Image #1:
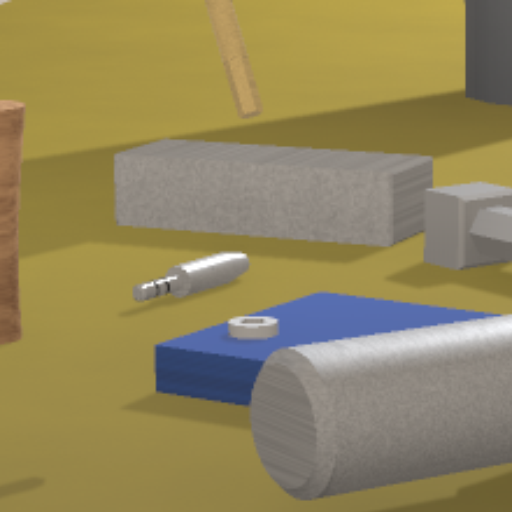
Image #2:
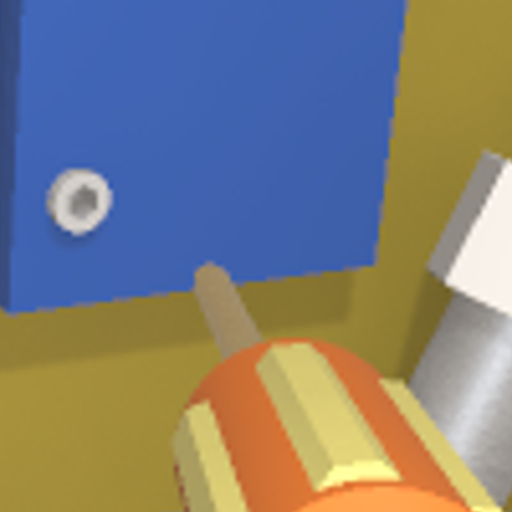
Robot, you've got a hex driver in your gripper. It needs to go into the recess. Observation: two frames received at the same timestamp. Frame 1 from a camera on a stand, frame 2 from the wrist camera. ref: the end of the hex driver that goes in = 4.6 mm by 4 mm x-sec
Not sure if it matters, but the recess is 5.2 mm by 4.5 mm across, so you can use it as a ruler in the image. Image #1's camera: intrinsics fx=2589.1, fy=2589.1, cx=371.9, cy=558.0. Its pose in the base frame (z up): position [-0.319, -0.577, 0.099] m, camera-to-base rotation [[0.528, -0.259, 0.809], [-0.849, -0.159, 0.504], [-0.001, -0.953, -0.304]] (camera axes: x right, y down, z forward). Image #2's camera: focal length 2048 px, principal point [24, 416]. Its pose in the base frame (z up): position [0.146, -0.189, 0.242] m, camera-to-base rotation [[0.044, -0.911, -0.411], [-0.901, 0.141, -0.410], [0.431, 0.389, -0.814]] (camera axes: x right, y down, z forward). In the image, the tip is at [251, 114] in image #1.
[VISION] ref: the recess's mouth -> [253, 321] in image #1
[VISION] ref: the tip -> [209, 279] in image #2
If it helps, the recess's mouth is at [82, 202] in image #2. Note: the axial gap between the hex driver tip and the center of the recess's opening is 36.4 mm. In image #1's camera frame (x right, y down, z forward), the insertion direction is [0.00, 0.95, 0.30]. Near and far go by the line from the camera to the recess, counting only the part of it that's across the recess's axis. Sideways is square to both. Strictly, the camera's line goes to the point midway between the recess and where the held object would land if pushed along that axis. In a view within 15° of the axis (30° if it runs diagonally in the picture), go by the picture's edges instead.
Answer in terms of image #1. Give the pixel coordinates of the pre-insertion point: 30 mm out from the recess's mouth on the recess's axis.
[250, 153]

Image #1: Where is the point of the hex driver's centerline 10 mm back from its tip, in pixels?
[235, 61]

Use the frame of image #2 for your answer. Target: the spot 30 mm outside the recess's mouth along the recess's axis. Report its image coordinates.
[188, 273]

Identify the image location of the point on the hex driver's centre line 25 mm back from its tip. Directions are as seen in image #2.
[228, 320]

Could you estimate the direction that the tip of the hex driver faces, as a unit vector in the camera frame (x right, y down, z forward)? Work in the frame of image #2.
[0.00, -0.25, 0.97]

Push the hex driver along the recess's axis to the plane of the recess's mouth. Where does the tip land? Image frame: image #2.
[78, 192]

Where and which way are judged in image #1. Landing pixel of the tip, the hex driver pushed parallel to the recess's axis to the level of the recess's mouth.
[254, 319]

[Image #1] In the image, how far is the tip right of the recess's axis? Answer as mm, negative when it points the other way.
0

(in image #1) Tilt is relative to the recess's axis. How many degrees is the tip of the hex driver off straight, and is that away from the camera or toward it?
24°, toward the camera

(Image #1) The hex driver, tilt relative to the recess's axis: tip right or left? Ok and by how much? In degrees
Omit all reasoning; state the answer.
15° right

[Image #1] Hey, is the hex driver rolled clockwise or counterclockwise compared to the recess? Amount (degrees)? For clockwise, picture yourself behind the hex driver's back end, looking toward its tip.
Hard to tell from this view: somewhere between 15° clockwise and 27° counterclockwise. A closer look or another angle would help.

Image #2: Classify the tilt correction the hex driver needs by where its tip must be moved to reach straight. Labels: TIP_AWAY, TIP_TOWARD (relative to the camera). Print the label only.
TIP_TOWARD

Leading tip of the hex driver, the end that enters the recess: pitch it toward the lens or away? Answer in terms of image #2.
Toward the lens
